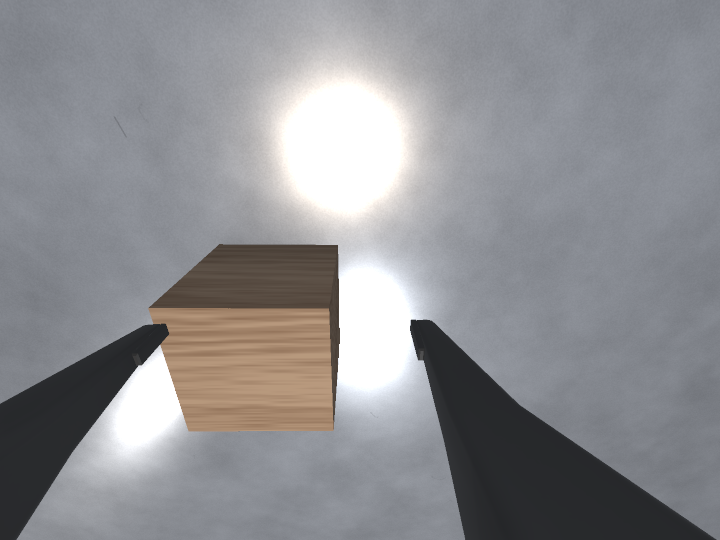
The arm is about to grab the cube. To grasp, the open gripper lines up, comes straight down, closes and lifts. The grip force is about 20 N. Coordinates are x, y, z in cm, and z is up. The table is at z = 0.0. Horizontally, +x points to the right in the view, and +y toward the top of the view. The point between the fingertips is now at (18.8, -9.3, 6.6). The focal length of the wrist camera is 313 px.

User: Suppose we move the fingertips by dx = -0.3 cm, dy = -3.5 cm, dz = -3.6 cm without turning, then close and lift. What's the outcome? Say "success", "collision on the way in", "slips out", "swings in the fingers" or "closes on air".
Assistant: collision on the way in

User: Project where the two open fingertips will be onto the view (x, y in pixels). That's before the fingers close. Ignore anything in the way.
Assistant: (223, 344) and (386, 341)

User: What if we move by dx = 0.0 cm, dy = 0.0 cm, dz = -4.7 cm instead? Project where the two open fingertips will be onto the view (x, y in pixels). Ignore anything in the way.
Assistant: (225, 265) and (393, 263)

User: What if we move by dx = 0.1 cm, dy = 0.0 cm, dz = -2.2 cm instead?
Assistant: (203, 293) and (404, 290)
